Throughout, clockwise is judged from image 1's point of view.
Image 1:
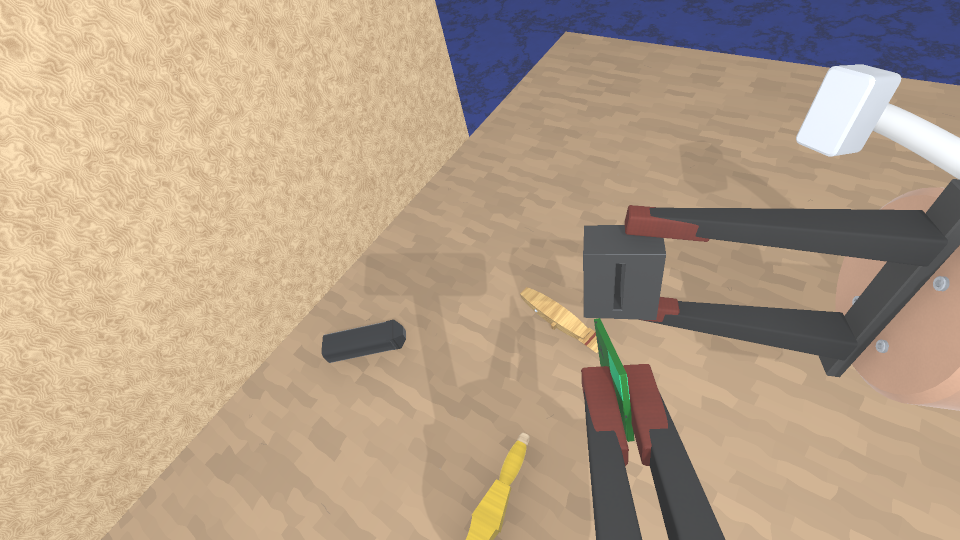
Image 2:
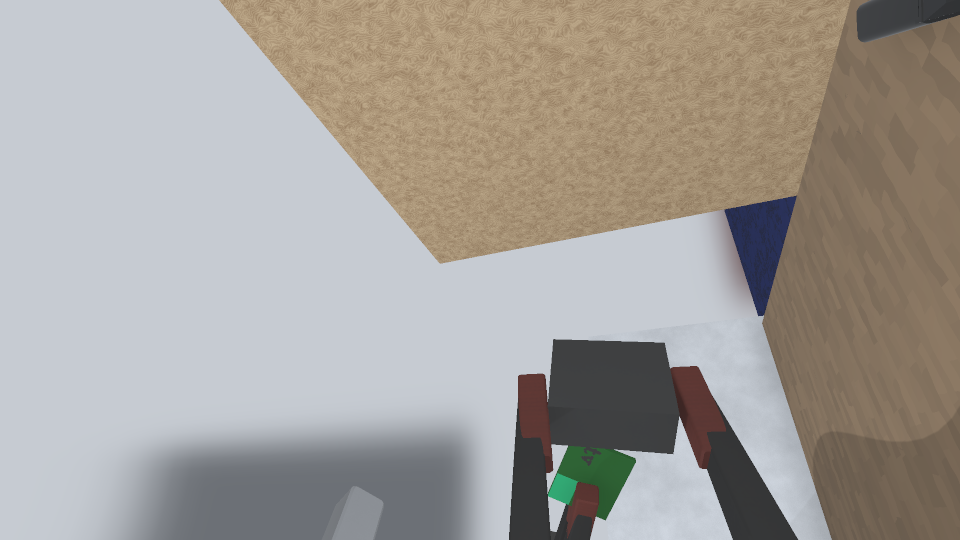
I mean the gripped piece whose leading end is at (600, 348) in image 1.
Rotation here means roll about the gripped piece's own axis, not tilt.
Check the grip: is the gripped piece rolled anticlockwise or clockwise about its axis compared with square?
anticlockwise

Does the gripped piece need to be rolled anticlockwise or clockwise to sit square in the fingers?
clockwise
